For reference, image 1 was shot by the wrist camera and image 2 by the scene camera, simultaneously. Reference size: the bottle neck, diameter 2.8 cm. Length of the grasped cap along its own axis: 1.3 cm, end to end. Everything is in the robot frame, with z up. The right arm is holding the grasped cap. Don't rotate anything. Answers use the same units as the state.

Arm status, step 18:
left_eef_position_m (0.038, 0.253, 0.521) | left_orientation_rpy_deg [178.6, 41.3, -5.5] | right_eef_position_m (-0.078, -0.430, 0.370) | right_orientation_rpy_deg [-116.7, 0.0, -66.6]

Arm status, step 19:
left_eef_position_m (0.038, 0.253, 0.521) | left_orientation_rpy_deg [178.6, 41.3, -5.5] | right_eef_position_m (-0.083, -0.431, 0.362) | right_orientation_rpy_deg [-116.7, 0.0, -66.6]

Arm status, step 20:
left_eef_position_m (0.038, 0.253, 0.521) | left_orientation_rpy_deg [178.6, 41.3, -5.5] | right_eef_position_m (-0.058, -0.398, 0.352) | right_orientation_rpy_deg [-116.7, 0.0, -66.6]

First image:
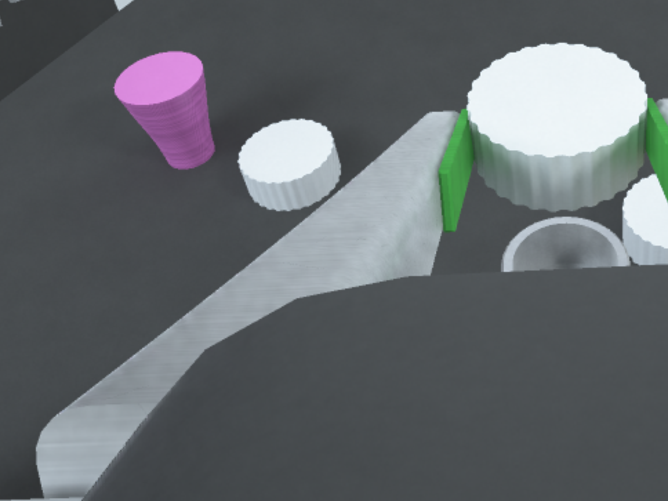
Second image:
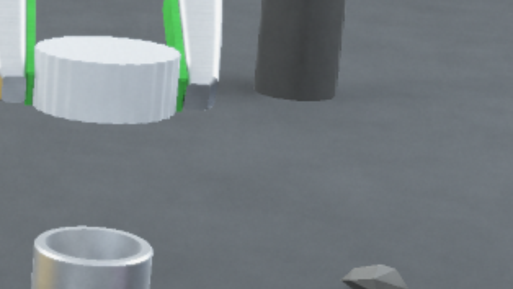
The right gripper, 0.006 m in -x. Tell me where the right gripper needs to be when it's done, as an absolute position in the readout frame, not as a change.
(-0.064, -0.398, 0.352)
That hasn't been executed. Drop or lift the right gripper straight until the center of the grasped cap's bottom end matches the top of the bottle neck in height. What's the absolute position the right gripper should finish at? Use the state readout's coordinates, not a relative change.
(-0.058, -0.398, 0.319)
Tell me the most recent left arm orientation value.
[178.6, 41.3, -5.5]
